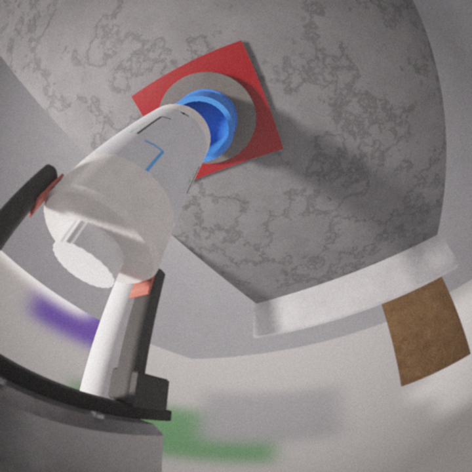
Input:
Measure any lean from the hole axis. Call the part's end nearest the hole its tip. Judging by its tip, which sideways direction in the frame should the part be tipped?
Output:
Left
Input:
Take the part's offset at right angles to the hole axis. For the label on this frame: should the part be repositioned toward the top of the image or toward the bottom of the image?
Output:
Bottom
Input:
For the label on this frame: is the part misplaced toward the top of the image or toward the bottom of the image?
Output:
Top
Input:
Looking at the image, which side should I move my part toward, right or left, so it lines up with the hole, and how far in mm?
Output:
Right, 11.6 mm
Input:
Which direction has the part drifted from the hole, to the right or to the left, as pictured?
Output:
It has drifted to the left.
